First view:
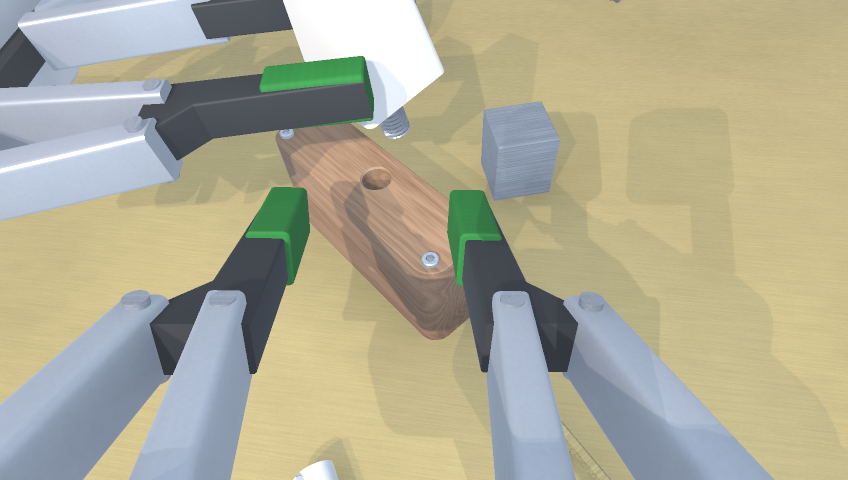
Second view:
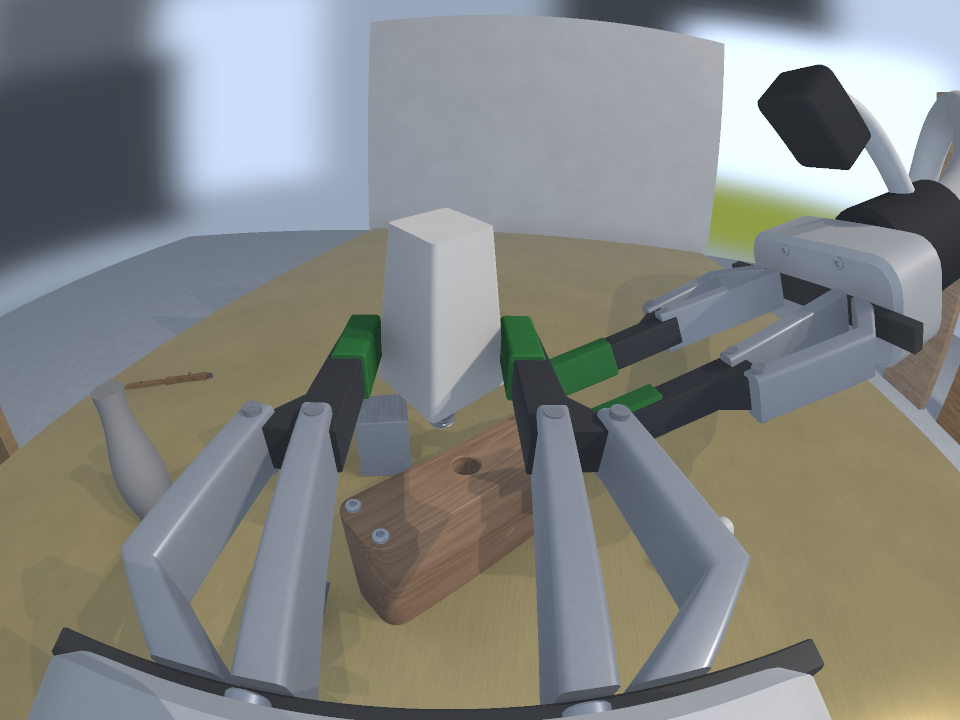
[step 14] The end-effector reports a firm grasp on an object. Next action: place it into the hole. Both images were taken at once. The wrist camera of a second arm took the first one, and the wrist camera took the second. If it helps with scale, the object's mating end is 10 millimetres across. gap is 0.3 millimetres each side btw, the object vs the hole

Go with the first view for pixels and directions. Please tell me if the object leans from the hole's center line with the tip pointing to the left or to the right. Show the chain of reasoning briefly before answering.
Tip at [397, 129]
30 mm back along its center line: [368, 56]
If it were straight, that would be at [387, 53]
The difference has a component of 19.7 px to the left
At about 3.27 px/mm, that's 19.7 / 3.27 = 6.0 mm
Its rear end leans asin(6.0 / 30) = 12° that way, so its tip points to the right
=> right
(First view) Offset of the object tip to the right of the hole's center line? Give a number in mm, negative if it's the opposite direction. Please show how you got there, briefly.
Tip at [397, 129], hole at [376, 178]
Gap along the axis ≈ 14.3 mm
Pushed straight in, it lands at [400, 159]
Its miss has a component of 26.9 px to the right
Scale that way ≈ 2.71 px/mm
Offset = 26.9 / 2.71 = 9.9 mm
=> 9.9
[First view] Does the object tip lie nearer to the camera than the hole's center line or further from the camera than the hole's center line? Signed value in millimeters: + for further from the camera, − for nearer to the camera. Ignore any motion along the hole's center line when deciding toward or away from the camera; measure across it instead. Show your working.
The first view: tip at [397, 129], hole at [376, 178]
The second view: tip at [441, 419], hole at [465, 464]
Let g be the gap along the axis, d the offset away from the first view's camera, and s the offset to the right in the first view
s ≈ 10.0 mm
In the first view it looks 15.3 mm out along the axis: 0.71 g + 0.71 d - 0.03 s = 15.3
In the second view it looks -9.2 mm across the axis (right is positive): -0.99 d - 0.15 s = -9.2
Solving: g = 14.2 mm, d = 7.8 mm
=> 7.8
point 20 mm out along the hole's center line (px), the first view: [368, 135]
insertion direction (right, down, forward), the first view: [0.05, 0.60, 0.80]
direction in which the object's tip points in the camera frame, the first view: [0.25, 0.58, 0.78]
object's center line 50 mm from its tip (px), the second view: [440, 300]
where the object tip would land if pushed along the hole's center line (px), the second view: [442, 450]
